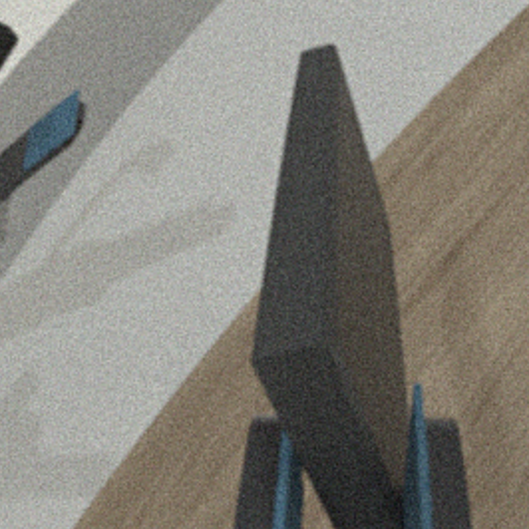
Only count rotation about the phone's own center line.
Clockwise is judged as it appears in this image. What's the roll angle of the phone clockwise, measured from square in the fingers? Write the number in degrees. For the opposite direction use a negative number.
-15.8
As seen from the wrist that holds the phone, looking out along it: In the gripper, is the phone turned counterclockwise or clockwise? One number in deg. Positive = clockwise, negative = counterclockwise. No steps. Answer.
-15.8
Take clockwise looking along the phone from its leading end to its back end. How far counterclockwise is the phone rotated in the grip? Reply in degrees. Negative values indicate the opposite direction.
-15.8
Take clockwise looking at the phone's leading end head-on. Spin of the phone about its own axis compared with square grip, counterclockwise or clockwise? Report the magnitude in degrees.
clockwise, 15.8°
